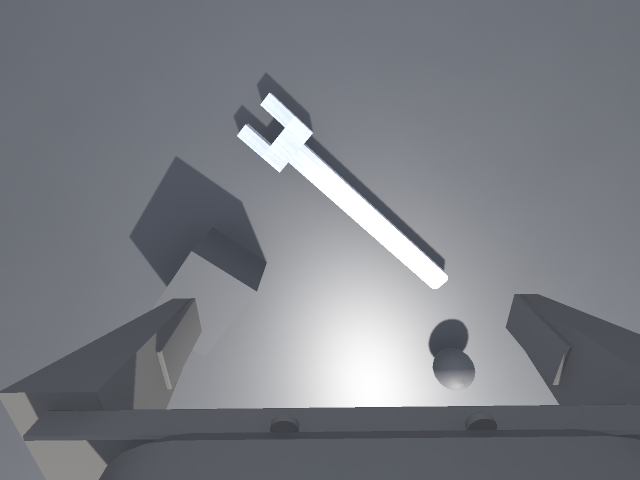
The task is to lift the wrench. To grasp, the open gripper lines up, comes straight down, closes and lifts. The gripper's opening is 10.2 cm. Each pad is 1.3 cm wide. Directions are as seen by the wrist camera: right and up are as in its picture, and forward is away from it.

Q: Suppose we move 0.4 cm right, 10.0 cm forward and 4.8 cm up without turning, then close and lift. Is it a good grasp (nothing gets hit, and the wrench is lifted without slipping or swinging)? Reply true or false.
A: true

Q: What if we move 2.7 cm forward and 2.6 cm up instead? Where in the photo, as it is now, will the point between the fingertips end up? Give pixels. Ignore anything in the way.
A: [346, 234]

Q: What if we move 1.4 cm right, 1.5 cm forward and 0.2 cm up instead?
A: [386, 298]
